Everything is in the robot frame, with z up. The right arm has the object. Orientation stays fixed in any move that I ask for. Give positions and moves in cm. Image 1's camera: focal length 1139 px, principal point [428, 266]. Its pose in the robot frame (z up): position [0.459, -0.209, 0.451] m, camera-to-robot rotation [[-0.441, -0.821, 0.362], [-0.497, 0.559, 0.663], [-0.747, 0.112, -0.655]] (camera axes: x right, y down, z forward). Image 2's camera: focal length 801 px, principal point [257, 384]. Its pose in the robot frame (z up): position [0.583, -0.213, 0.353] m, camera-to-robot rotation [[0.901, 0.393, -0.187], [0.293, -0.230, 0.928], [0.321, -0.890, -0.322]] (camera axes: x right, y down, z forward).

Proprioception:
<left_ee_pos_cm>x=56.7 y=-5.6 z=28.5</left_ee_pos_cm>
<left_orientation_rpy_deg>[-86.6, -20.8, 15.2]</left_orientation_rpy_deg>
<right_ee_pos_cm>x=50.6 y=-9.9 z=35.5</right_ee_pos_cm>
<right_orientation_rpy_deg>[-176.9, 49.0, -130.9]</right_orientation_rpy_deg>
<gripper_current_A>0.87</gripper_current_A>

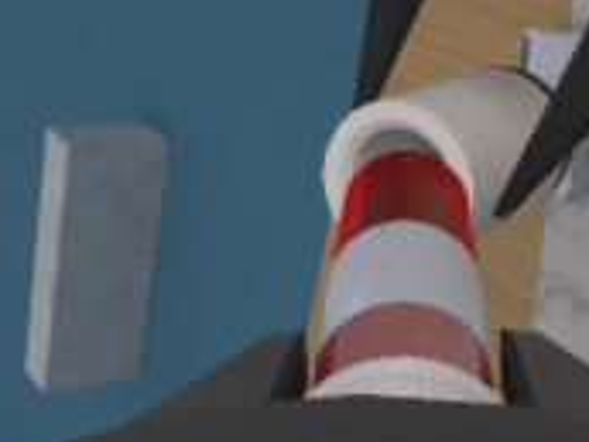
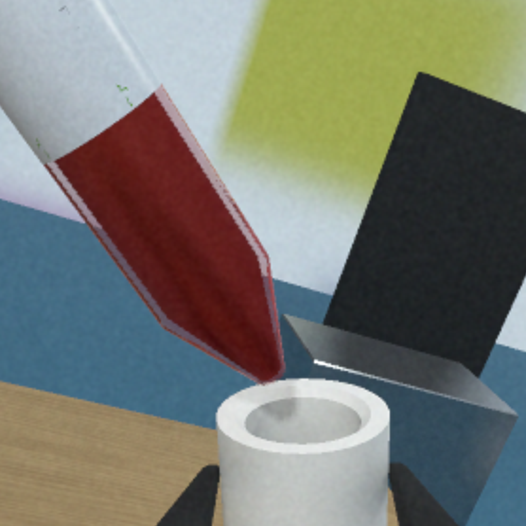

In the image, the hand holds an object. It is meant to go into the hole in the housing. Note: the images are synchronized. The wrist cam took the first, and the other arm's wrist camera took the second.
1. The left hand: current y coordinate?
-5.6 cm

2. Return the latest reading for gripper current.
0.87 A
